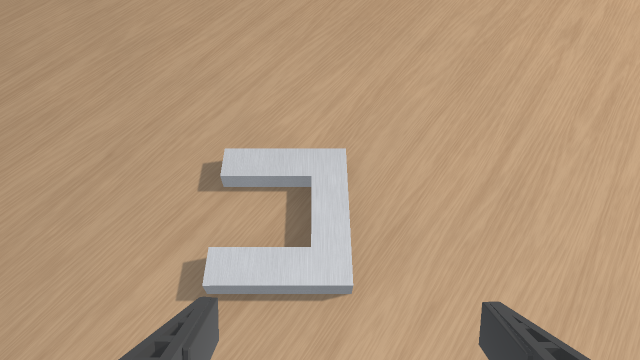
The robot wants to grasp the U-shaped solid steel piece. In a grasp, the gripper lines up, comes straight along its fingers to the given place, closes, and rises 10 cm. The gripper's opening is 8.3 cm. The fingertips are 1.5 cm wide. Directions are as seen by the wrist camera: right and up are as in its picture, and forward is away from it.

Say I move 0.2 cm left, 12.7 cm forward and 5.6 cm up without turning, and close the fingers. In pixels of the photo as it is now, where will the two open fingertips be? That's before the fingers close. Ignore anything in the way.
(264, 160) and (398, 162)

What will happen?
The fingers miss it, and close on air.

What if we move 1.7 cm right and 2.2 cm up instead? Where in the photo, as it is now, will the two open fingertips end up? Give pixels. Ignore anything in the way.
(272, 250) and (533, 254)

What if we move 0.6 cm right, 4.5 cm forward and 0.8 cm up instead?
(259, 263) and (454, 267)

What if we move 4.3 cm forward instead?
(243, 285) and (441, 288)

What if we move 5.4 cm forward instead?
(248, 278) and (433, 281)

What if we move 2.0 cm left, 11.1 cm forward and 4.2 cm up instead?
(231, 184) and (373, 186)

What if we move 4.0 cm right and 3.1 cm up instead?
(345, 220) and (606, 224)

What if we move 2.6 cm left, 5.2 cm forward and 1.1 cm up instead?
(187, 255) and (375, 258)

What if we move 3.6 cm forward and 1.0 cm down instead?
(239, 314) and (444, 317)
